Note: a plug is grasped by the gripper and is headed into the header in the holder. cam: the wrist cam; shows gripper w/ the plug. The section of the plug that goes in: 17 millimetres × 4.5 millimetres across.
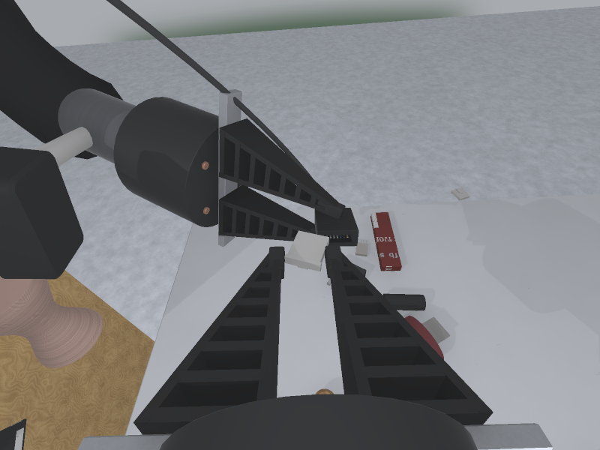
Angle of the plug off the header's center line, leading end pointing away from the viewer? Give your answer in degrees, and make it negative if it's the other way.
-9
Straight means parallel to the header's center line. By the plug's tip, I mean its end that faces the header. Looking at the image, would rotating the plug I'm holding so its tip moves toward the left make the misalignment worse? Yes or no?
No
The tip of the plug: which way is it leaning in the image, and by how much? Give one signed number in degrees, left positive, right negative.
-22°
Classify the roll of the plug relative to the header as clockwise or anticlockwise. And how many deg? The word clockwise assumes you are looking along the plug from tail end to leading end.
clockwise, 1°
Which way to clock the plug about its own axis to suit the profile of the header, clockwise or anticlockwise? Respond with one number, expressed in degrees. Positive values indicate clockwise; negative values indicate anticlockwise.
-1
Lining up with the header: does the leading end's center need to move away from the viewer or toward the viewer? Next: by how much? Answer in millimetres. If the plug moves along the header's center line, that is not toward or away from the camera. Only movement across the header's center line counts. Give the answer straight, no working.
away, 11.8 mm
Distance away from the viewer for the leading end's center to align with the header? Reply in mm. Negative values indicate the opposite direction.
11.8
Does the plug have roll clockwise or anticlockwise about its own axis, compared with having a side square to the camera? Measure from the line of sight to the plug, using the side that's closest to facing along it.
anticlockwise
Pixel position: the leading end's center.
(313, 236)
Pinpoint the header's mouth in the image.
(337, 239)
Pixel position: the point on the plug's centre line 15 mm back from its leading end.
(305, 257)
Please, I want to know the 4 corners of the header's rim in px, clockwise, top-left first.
(322, 235), (353, 235), (352, 242), (322, 243)
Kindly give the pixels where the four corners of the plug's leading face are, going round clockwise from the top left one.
(298, 230), (329, 236), (329, 242), (299, 235)
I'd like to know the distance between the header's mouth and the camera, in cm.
16.9 cm
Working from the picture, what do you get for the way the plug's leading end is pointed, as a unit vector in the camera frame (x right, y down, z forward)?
[0.32, -0.68, 0.66]
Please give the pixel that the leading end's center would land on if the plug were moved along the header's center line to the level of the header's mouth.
(312, 225)
